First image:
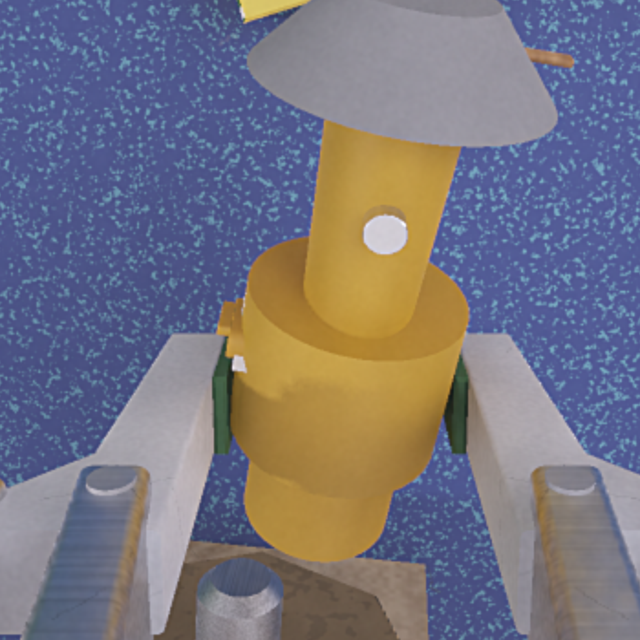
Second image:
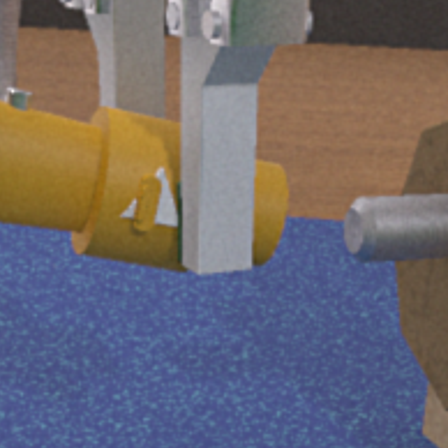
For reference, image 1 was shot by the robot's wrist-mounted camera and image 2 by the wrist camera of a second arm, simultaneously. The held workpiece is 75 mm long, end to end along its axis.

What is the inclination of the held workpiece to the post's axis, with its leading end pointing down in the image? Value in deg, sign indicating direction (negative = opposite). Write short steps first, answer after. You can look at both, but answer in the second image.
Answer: Leading end at (268, 215)
50 mm back along its center line: (18, 166)
If it were straight, that would be at (19, 227)
The difference has a component of 61.5 px up in the image
At about 5.48 px/mm, that's 61.5 / 5.48 = 11.2 mm
Its tail end leans asin(11.2 / 50) = 13° that way, so its leading end points down in the image
Final answer: 13
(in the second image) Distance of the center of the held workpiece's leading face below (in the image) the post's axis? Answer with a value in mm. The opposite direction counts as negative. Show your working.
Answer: Leading end at (268, 215), post at (353, 230)
Gap along the axis ≈ 13.8 mm
Pushed straight on, it lands at (331, 212)
Its miss has a component of 19.0 px up in the image
Scale that way ≈ 5.07 px/mm
Offset = 19.0 / 5.07 = 3.7 mm
Final answer: -3.7
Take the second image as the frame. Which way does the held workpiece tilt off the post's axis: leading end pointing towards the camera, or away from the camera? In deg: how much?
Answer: 3 deg towards
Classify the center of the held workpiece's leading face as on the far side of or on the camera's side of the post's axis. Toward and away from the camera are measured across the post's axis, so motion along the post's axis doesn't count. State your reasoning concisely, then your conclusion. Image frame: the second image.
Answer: The second image: leading end at (268, 215), post at (353, 230)
The first image: leading end at (315, 504), post at (241, 577)
Let g be the gap along the axis, d the offset away from the second image's camera, and s the offset downward in the second image
s ≈ -3.7 mm
In the second image it looks 16.5 mm out along the axis: 0.9 g + 0.43 d = 16.5
In the first image it looks 10.1 mm across the axis (right is positive): 0.99 d - 0.16 s = 10.1
Solving: g = 13.7 mm, d = 9.6 mm
Final answer: far side
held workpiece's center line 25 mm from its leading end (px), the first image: (344, 364)
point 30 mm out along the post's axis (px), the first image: (250, 391)
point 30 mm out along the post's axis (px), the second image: (209, 238)
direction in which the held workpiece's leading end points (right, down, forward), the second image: [0.92, 0.13, 0.37]
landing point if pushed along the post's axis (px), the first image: (309, 587)
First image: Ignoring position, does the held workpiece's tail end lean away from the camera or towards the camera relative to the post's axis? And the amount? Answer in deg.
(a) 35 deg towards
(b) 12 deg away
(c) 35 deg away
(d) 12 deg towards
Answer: d
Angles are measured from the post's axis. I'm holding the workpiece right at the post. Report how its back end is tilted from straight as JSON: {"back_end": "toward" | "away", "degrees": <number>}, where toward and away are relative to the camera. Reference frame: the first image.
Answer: {"back_end": "toward", "degrees": 12}
